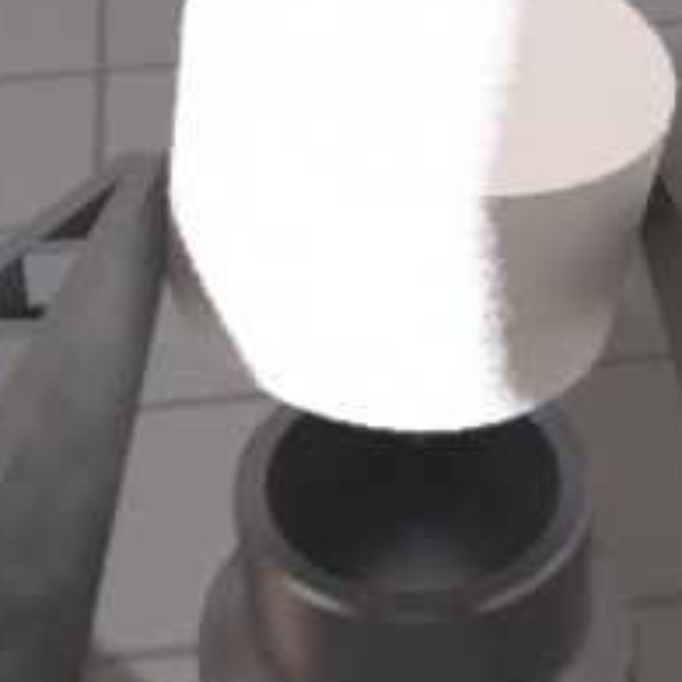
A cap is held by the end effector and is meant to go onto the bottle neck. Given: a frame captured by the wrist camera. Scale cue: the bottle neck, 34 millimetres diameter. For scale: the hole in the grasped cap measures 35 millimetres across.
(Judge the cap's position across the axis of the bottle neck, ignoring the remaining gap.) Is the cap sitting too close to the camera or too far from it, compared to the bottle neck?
Too far
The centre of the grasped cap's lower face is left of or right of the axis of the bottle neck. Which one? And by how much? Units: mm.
1.4 mm left
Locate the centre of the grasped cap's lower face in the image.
(390, 271)
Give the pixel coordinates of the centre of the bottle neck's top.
(412, 477)
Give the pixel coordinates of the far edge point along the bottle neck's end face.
(408, 360)
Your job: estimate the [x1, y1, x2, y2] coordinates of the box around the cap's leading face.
[164, 139, 609, 431]
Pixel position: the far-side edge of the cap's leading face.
(386, 140)
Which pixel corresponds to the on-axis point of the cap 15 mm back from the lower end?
(415, 134)
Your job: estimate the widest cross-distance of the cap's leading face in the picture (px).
450
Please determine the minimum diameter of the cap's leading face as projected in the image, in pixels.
284
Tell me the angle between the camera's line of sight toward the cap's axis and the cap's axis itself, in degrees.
50.9
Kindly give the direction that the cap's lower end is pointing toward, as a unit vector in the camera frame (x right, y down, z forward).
[-0.14, 0.77, 0.62]
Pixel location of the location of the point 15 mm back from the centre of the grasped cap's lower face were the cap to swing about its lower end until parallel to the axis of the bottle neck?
(384, 132)
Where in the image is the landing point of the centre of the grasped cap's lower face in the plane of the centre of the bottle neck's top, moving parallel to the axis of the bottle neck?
(396, 445)
